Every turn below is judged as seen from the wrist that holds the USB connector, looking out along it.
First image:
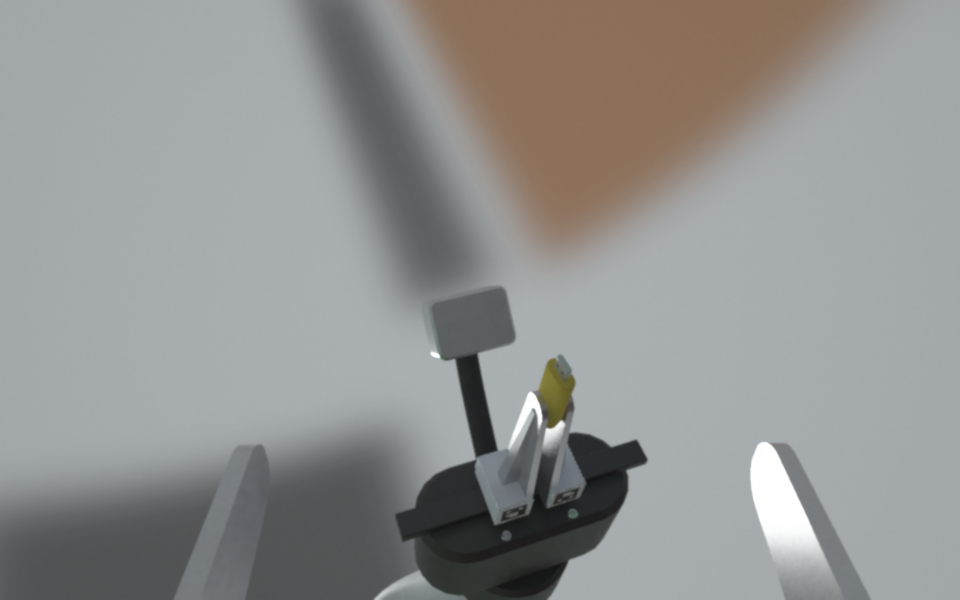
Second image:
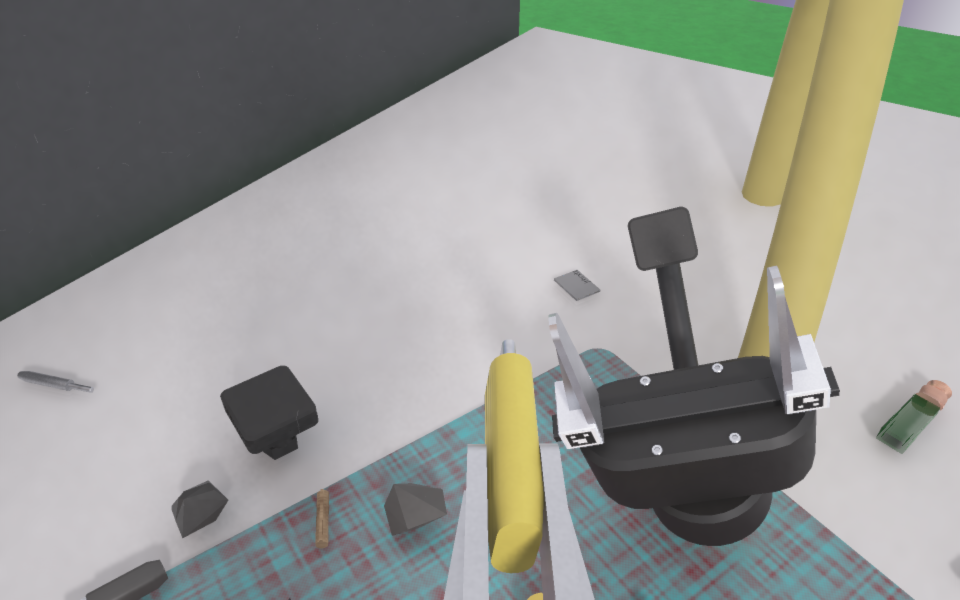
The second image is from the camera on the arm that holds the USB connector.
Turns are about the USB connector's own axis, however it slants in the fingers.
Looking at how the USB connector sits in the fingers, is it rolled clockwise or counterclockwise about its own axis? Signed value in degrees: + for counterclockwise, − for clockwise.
-7

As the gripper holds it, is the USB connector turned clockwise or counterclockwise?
Clockwise
